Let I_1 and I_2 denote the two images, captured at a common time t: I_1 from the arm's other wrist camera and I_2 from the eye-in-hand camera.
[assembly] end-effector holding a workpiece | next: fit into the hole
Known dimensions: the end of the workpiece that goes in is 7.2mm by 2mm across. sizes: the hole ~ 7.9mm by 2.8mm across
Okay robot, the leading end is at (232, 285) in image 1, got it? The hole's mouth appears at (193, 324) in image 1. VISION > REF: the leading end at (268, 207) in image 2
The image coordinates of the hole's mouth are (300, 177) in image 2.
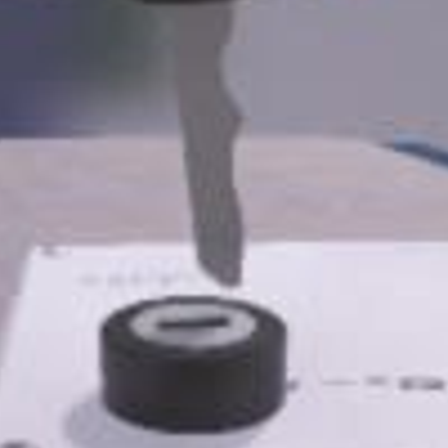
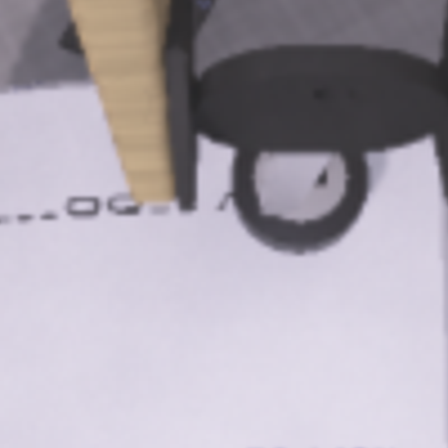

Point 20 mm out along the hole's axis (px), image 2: (306, 138)
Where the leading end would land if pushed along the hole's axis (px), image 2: (268, 211)
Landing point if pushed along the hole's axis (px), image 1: (231, 307)
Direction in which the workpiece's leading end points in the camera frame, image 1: [0.13, 0.91, 0.39]
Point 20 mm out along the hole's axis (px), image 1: (193, 137)
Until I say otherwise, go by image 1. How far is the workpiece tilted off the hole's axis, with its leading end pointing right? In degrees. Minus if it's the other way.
6.3
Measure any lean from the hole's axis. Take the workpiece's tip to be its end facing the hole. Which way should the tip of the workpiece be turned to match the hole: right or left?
Left
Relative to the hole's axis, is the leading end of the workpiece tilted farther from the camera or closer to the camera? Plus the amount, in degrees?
Farther, 2.1°
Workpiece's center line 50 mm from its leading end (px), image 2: (332, 83)
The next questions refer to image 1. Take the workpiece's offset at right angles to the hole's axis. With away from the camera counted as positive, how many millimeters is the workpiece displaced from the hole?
5.6 mm
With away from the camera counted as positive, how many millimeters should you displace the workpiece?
-5.6 mm
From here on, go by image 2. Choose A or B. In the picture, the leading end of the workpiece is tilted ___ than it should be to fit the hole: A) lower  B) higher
A
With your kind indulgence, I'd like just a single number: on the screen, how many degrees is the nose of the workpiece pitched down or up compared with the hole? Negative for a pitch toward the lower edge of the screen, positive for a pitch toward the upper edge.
-1.6°
